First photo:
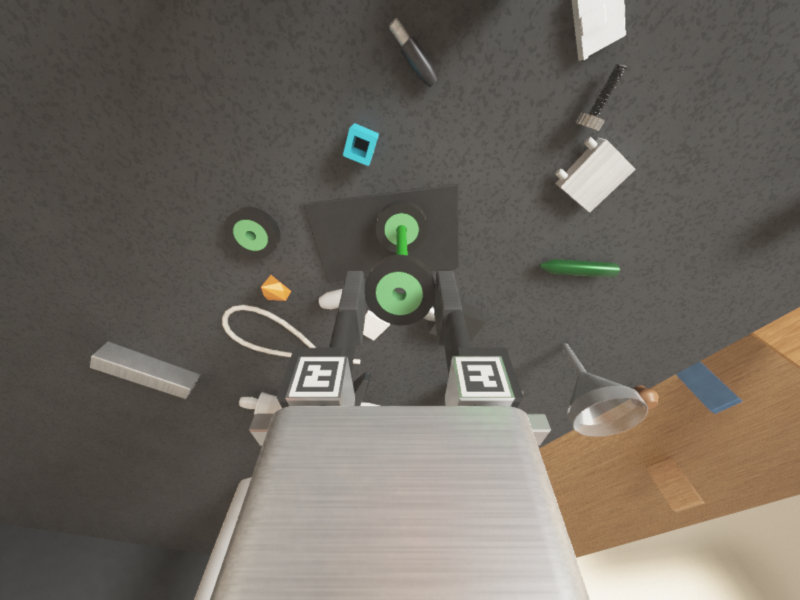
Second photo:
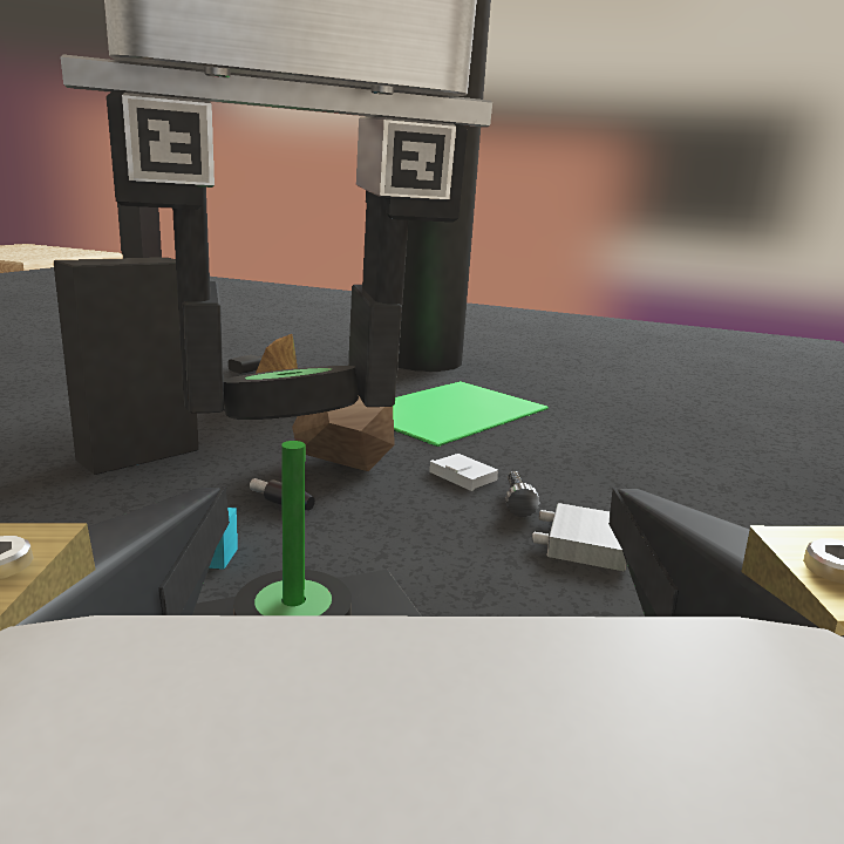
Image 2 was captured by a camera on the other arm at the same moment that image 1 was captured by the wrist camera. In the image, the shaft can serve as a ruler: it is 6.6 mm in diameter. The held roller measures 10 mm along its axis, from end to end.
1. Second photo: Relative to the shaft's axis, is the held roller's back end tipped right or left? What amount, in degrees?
left, 7 degrees
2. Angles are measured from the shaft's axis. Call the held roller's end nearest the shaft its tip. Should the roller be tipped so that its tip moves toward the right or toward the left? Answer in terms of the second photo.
Its tip should move toward the left.
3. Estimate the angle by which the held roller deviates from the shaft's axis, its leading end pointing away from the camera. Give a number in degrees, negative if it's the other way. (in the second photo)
-11
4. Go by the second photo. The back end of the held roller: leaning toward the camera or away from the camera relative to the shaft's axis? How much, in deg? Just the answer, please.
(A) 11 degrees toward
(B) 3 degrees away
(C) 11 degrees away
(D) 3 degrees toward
C
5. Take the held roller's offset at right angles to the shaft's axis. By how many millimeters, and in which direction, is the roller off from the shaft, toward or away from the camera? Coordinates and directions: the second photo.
4.7 mm toward the camera
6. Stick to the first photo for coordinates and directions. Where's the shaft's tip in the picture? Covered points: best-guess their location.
[401, 267]
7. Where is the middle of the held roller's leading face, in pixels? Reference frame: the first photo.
[400, 286]
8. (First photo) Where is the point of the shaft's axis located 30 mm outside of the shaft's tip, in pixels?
[402, 299]
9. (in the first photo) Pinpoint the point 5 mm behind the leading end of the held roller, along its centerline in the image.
[400, 290]
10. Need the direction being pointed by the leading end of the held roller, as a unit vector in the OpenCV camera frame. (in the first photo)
[0.10, -0.42, 0.90]
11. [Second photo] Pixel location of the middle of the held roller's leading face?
[293, 408]
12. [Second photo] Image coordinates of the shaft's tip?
[293, 444]
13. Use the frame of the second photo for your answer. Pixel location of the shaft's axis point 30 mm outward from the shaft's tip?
[293, 340]
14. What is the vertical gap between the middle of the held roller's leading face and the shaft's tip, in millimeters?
12.3 mm
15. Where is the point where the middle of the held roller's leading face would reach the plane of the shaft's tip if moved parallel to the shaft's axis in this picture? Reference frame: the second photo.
[293, 450]
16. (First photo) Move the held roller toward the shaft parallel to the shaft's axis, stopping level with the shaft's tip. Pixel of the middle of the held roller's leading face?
[400, 274]
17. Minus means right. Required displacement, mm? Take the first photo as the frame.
-0.6 mm
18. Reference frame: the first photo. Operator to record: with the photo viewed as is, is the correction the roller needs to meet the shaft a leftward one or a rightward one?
Rightward
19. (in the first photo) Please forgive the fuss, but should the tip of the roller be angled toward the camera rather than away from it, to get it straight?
Yes
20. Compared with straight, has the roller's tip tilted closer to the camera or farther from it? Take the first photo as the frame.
Farther from the camera.
